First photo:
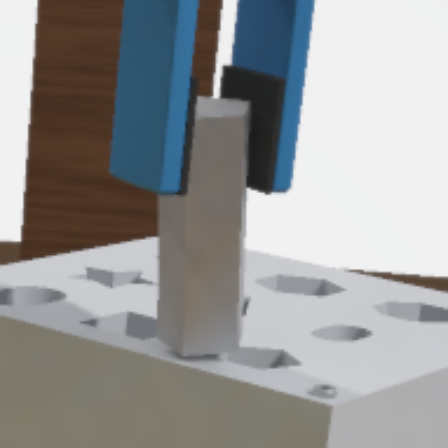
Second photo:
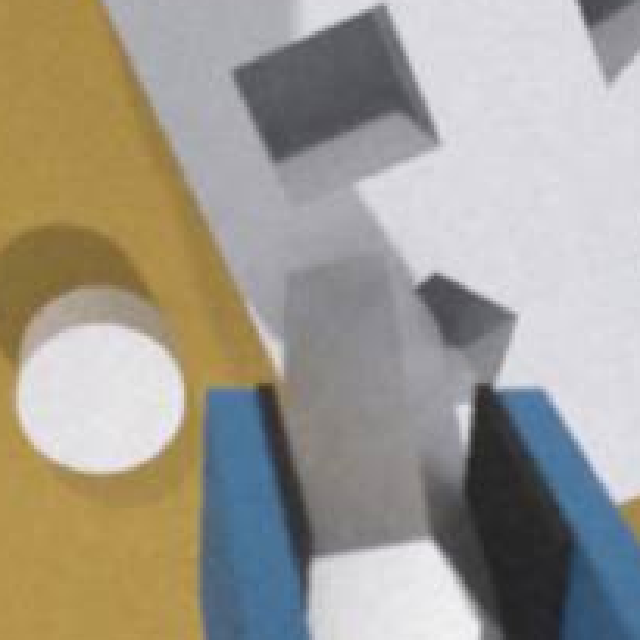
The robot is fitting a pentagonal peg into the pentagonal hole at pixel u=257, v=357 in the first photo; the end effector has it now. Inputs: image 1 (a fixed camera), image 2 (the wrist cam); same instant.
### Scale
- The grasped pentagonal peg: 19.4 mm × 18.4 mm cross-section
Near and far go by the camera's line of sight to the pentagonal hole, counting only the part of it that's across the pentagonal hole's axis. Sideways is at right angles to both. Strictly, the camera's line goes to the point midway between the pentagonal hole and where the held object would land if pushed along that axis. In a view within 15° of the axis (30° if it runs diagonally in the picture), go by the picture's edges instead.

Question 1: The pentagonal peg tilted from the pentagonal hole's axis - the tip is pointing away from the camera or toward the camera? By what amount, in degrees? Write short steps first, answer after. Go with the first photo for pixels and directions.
If it were straight, the pentagonal peg would be seen about 76° from end-on
It's seen about 69° from end-on
Its rear end leans 76 - 69 = 7° toward the camera, so its tip points away from the camera
Final answer: away, 7°
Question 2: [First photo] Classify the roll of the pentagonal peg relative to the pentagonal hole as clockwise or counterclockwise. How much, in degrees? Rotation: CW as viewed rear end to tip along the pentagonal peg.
clockwise, 25°
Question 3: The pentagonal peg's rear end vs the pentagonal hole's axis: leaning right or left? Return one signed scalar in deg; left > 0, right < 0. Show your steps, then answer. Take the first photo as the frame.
Tip at [202, 341]
50 mm back along its center line: [207, 116]
If it were straight, that would be at [228, 112]
The difference has a component of 19.3 px left
At about 4.76 px/mm, that's 19.3 / 4.76 = 4.1 mm
Its rear end leans asin(4.1 / 50) = 5° that way, so its tip points right
Final answer: 5
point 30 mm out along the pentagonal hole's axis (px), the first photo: [274, 223]
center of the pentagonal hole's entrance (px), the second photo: [438, 347]
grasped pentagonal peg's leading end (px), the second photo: [353, 319]
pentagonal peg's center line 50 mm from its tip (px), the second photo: [381, 611]
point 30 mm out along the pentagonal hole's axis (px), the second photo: [509, 487]
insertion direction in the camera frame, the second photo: [0.00, -0.34, 0.94]
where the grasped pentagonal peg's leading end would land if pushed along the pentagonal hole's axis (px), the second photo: [349, 308]
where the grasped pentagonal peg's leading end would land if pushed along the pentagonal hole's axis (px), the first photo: [201, 353]
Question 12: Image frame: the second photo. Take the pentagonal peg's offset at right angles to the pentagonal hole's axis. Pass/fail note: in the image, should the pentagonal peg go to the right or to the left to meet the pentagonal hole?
To the right
